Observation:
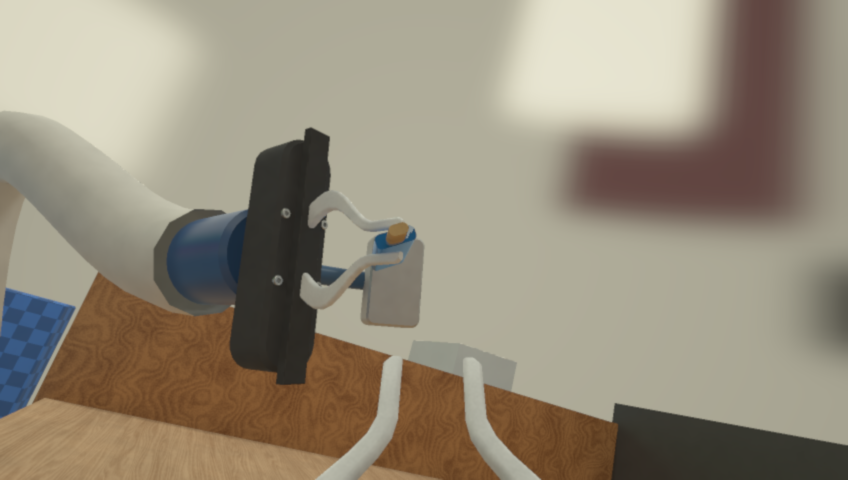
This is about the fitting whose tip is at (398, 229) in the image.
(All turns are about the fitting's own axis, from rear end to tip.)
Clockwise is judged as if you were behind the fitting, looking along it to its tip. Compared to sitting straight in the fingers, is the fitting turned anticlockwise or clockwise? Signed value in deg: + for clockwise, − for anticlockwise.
22
